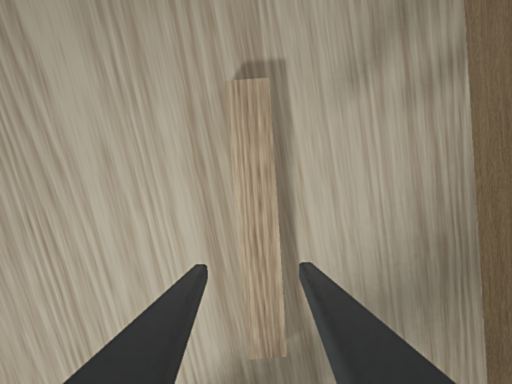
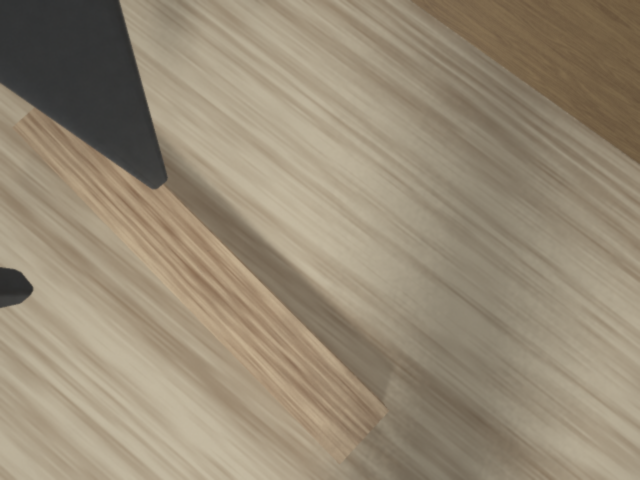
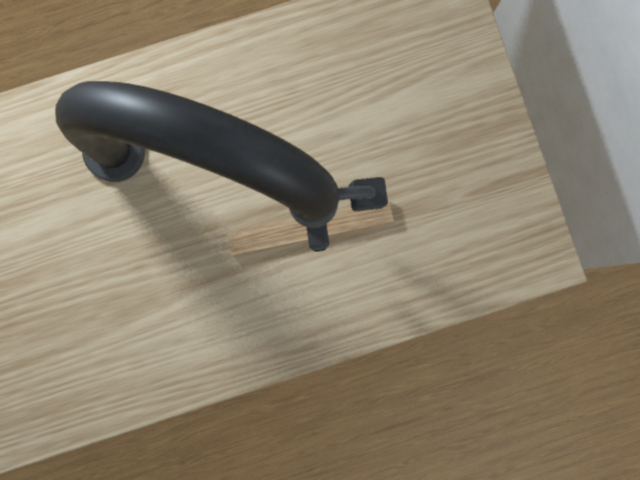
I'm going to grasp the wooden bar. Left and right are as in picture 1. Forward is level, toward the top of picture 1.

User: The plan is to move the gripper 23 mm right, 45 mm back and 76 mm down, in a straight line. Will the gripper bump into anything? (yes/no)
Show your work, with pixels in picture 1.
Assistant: Path of the gripper's tip: (253, 271) to (281, 283)
Height above the table: 117 mm to 41 mm
Nothing is in the way.
Answer: no

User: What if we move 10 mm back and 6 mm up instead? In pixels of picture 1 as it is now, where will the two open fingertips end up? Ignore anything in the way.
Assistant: (205, 297) and (299, 295)

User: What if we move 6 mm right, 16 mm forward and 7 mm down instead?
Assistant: (221, 237) and (309, 235)
